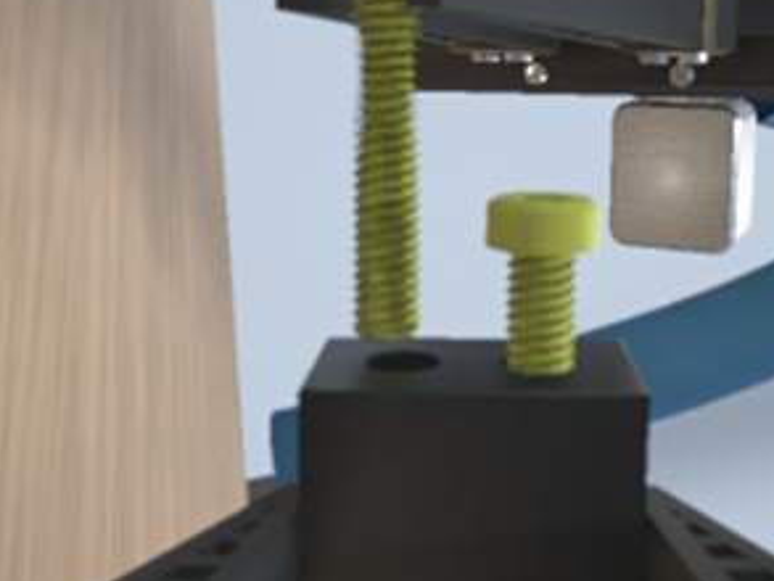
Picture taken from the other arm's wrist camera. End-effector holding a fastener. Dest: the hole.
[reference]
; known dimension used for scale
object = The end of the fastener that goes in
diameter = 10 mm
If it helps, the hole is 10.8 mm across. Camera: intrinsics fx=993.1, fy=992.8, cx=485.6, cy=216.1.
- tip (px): x=386, y=331
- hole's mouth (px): x=402, y=361
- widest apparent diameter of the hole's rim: 78 px
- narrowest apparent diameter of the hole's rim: 23 px
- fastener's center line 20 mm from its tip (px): x=386, y=194
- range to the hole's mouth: 14.0 cm
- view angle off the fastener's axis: 75 degrees
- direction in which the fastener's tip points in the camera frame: [-0.01, 0.99, 0.15]
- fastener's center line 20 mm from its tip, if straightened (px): x=386, y=194
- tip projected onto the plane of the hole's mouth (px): x=386, y=348
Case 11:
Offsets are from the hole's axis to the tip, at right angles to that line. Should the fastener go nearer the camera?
Yes
